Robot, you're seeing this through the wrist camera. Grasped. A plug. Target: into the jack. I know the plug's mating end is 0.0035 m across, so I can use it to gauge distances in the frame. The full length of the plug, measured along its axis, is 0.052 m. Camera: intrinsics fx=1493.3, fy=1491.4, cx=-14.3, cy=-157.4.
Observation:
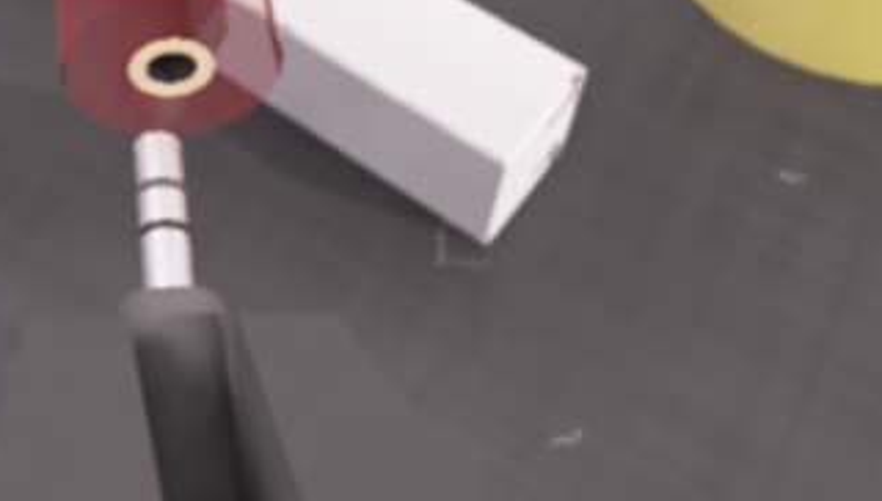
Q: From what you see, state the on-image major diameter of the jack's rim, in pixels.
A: 55 px
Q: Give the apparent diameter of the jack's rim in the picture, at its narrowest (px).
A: 35 px
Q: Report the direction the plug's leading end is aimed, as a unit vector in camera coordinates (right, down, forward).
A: [0.00, -0.77, 0.63]
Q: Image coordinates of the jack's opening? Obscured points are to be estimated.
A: (171, 67)
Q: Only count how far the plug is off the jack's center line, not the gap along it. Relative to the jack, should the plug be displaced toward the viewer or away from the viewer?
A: Toward the viewer
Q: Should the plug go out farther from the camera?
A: No
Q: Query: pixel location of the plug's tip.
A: (156, 138)
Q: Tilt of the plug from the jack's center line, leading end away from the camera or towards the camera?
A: Towards
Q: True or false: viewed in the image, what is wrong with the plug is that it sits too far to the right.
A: False
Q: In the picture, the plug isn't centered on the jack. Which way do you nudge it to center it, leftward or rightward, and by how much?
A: Rightward, 1.9 mm
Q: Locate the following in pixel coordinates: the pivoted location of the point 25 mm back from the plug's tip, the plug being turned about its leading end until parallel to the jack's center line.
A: (190, 435)
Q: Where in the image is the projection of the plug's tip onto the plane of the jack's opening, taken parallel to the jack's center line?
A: (155, 132)
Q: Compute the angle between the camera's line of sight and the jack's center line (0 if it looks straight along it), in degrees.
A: 51°
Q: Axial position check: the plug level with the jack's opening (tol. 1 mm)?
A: Yes
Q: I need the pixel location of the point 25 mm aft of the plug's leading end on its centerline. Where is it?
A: (182, 457)
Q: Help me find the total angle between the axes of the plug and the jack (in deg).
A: 9°
